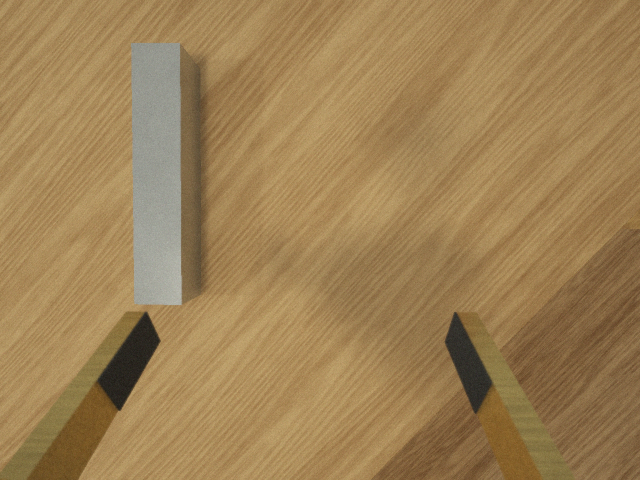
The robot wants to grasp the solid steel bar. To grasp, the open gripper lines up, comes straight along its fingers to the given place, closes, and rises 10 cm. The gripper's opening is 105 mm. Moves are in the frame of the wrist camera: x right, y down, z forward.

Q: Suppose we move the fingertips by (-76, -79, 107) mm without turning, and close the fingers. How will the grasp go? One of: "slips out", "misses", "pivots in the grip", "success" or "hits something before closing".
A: success
